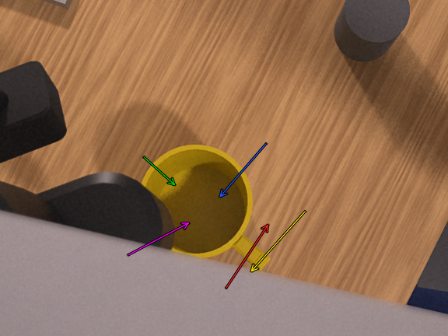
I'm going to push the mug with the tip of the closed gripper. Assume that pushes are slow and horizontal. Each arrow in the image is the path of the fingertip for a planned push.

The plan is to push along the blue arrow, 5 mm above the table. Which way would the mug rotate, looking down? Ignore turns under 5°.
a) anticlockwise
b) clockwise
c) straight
c
